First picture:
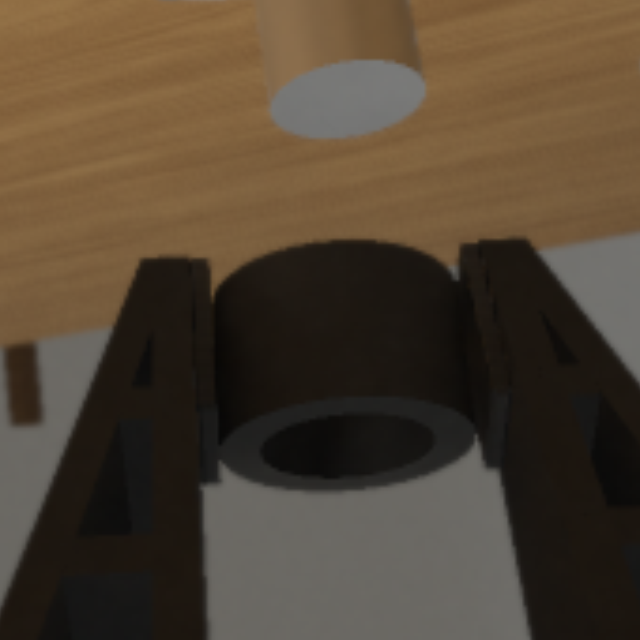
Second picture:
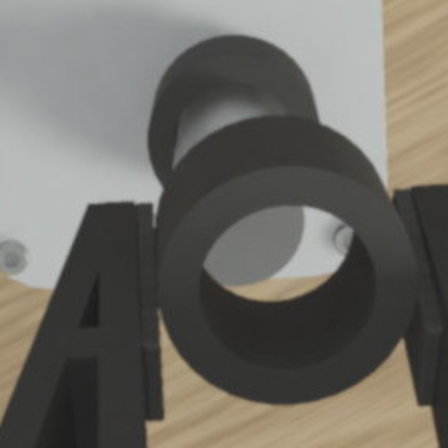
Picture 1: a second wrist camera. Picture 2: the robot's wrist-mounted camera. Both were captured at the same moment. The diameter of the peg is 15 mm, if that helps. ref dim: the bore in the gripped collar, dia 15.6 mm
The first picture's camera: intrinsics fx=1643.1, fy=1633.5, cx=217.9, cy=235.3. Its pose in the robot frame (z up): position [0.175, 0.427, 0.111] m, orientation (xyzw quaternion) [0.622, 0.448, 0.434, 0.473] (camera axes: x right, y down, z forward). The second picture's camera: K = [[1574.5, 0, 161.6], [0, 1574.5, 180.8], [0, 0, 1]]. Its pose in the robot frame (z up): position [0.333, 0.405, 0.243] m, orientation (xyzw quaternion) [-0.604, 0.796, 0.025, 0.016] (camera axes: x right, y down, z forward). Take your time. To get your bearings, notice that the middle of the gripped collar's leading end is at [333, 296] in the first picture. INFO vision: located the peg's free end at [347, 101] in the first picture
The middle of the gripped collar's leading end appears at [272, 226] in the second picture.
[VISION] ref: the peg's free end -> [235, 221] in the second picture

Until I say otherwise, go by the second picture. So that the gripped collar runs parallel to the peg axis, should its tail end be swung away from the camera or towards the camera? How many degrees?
towards, 4.1 degrees

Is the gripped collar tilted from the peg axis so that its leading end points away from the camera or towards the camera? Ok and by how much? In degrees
towards, 4.1 degrees

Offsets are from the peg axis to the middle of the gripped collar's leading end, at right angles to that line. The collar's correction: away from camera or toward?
Away from the camera.

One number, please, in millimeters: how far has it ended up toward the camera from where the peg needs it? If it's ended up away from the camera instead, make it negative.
+4.8 mm

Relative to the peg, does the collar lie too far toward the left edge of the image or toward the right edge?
It lies too far toward the right edge.

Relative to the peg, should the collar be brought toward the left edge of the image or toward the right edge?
It should be brought toward the left edge.

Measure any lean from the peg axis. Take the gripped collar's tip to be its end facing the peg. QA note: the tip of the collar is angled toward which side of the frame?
Left

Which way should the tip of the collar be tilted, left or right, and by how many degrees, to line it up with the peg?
Right, 3.3 degrees
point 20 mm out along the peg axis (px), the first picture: [379, 292]
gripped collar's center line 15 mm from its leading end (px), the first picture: [347, 446]
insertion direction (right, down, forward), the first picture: [-0.11, -0.90, 0.42]
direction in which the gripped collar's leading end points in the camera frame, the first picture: [-0.05, -0.87, 0.48]
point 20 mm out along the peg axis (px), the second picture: [236, 282]
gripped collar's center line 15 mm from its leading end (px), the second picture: [287, 288]
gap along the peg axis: 17.9 mm
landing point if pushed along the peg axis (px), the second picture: [268, 177]
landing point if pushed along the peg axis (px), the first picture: [308, 129]

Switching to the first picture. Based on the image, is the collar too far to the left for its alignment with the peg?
Yes

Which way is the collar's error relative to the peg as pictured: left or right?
Left
